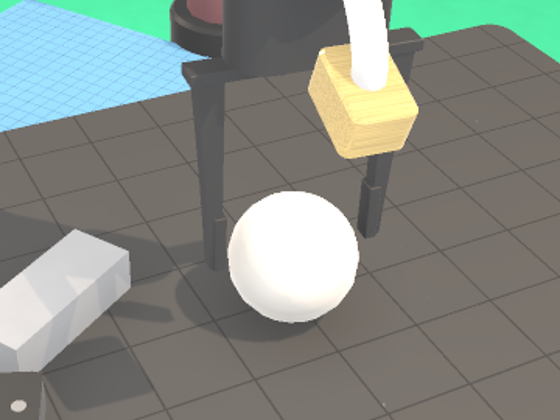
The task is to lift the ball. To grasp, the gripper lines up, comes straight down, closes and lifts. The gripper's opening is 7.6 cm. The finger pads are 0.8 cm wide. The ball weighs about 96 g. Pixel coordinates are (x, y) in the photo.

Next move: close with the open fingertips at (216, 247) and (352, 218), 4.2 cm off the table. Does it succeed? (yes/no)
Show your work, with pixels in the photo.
Way in: clear.
The fingers overlap it by 2.4 cm from their tips.
Width at the pads: 6.3 cm
Once gripped, the pads press on it about 15° from head-on.
Weight: about 96 g
Center of mass: (293, 256), 1.0 cm horizontally from the middle of where it's gripped
The pads can hold that.
Answer: yes
